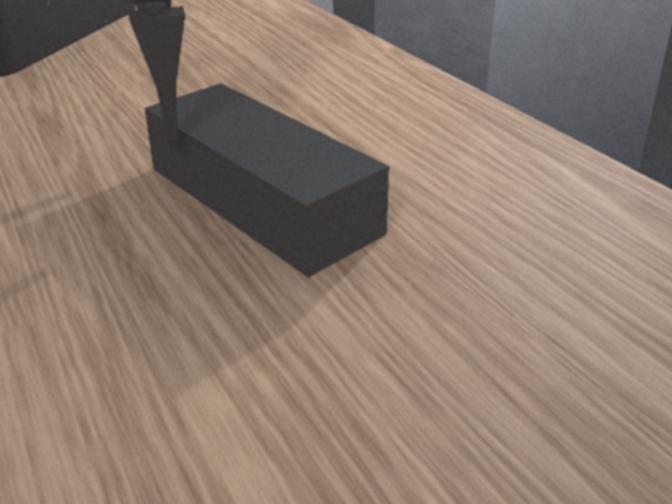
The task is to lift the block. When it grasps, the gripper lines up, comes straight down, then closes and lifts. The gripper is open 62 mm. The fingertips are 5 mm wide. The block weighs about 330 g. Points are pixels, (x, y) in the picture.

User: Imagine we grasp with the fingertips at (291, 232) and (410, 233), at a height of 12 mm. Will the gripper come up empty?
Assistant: Yes
